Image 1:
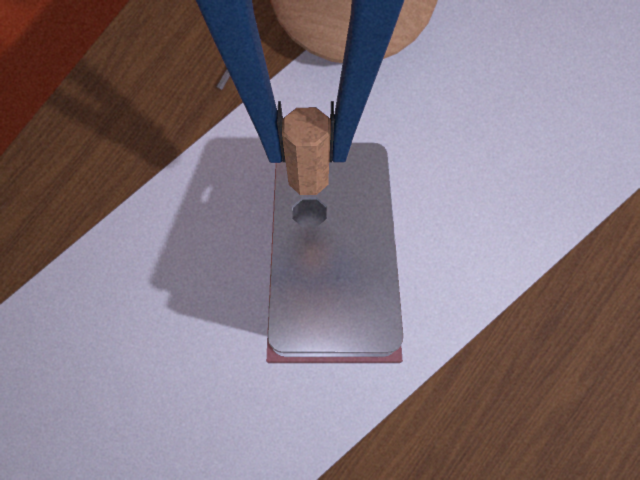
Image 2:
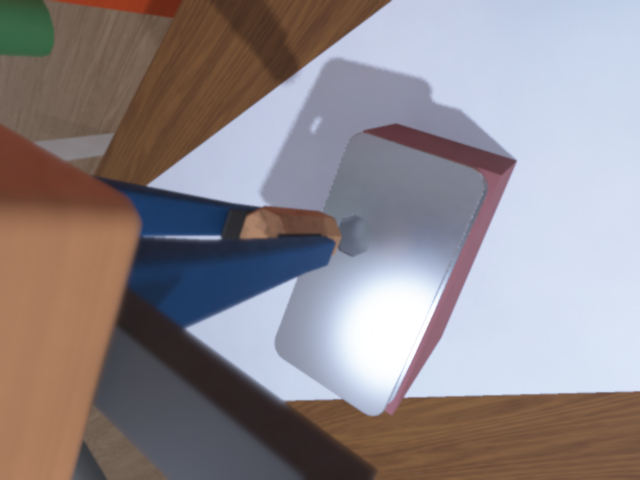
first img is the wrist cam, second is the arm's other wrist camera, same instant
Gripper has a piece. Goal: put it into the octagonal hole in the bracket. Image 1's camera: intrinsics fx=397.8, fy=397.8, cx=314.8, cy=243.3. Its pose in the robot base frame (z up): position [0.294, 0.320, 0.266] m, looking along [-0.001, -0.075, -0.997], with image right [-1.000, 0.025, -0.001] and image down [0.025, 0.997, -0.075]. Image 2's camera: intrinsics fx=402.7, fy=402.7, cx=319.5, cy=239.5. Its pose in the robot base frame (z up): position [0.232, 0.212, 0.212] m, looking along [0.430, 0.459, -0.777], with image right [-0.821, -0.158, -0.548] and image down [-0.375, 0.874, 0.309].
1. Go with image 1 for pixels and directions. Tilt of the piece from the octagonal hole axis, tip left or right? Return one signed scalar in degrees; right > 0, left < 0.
0
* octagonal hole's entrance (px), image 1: [309, 212]
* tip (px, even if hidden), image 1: [308, 178]
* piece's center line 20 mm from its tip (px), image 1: [307, 150]
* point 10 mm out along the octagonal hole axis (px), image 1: [309, 202]
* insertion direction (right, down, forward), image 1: [0.00, 0.39, 0.92]
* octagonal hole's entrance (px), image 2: [352, 235]
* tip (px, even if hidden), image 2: [319, 235]
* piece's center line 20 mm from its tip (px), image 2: [290, 236]
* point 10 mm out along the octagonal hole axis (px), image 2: [343, 235]
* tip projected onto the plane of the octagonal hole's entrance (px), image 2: [352, 235]
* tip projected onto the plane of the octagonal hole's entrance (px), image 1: [309, 212]

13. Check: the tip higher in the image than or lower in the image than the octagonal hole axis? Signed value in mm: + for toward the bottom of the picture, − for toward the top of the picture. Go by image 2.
0
